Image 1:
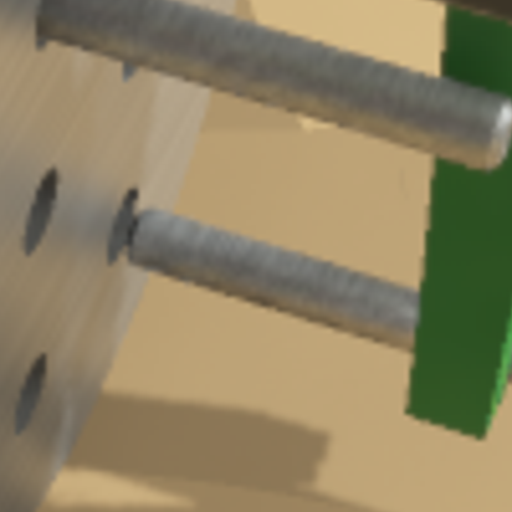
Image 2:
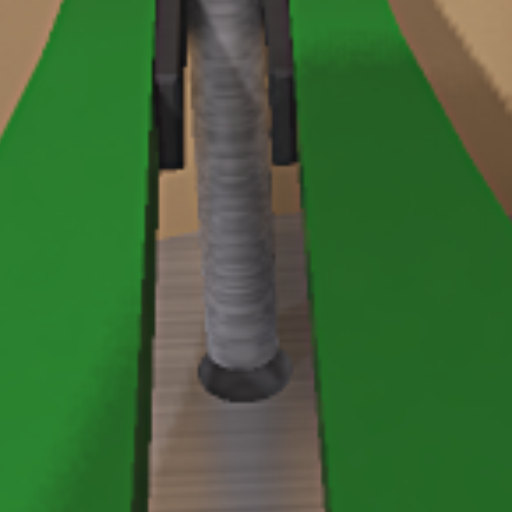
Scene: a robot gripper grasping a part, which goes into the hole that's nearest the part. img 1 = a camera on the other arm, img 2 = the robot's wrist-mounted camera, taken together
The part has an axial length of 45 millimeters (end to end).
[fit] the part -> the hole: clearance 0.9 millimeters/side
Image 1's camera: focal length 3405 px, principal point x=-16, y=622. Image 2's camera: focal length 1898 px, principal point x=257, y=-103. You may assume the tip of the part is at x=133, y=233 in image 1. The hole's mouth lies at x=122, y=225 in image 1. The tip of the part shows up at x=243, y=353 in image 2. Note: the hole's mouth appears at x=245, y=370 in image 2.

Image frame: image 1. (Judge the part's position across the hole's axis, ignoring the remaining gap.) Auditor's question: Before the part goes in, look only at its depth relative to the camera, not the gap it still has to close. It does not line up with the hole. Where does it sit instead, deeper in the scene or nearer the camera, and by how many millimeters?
Deeper in the scene, 1 mm
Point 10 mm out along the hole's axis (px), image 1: x=230, y=259
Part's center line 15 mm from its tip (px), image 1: x=296, y=284
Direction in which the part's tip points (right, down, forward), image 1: [-0.92, -0.32, 0.21]
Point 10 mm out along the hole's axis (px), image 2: x=239, y=263
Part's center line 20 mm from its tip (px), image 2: x=231, y=132
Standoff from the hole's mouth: 1 mm
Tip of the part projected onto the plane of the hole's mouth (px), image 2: x=243, y=363
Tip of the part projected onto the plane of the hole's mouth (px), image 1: x=122, y=230
